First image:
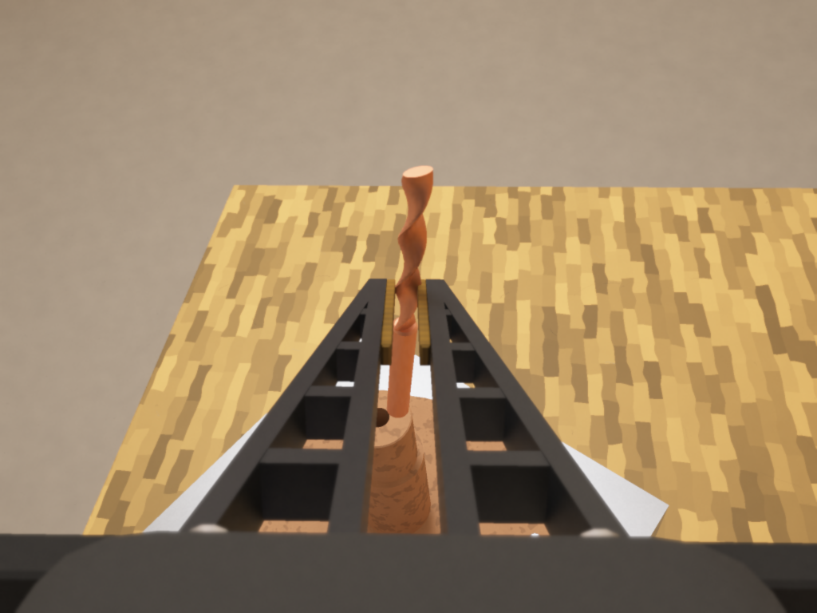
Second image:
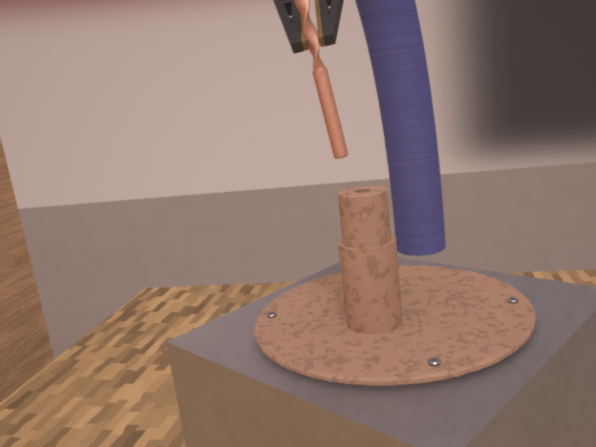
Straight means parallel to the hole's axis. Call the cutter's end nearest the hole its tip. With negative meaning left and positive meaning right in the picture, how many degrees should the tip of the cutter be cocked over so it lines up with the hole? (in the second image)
-8°

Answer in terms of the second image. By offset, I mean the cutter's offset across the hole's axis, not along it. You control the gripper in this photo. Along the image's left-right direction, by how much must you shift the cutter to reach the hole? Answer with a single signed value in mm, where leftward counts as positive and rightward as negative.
-7 mm

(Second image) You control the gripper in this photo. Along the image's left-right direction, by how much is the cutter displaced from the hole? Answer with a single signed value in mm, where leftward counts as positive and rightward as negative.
+7 mm

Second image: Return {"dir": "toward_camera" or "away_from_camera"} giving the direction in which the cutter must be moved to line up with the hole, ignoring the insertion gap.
{"dir": "toward_camera"}

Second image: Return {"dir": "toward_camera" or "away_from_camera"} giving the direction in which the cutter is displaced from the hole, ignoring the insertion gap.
{"dir": "away_from_camera"}

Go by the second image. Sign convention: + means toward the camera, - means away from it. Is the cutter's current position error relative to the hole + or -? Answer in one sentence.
The error is -.
